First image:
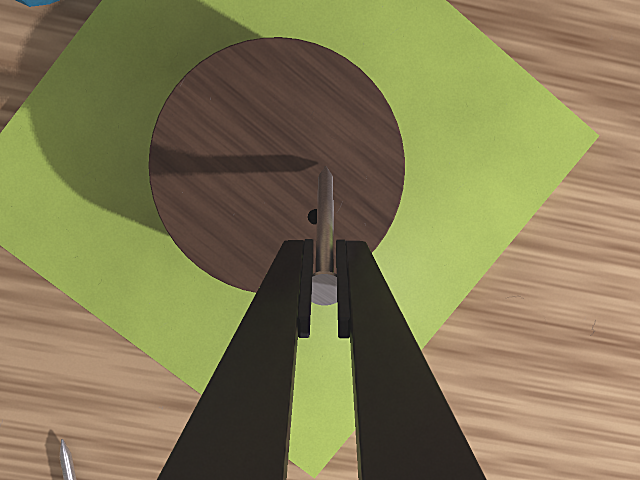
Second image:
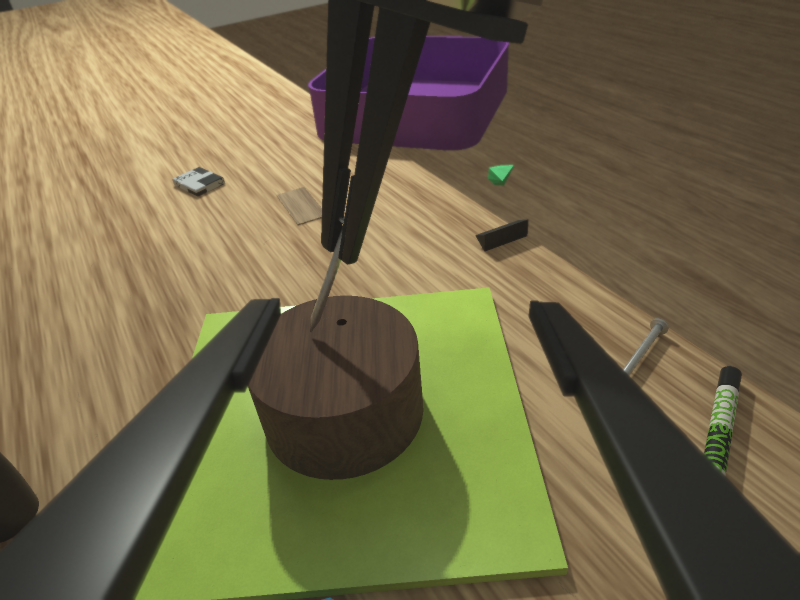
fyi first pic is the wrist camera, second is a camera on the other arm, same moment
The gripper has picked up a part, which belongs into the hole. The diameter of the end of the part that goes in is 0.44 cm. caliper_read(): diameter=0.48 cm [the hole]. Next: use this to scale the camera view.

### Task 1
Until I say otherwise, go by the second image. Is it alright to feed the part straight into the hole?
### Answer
Not yet. Tilt the part's back end 29 degrees to the left and 13 degrees nearer to the camera, pivoting on its tip. Move the part 14.8 mm to the right and 4.7 mm further from the camera. Then slide it straight in.
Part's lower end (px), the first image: [325, 166]
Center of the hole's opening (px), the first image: [315, 216]
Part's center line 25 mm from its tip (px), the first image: [325, 214]
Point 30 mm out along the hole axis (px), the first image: [320, 225]
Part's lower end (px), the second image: [310, 332]
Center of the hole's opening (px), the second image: [341, 322]
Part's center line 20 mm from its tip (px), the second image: [324, 293]
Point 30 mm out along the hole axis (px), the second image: [331, 270]
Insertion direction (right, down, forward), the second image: [0.08, 0.77, 0.63]
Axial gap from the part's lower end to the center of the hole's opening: 2.1 mm
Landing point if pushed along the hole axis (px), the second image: [311, 335]
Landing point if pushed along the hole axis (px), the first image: [325, 166]
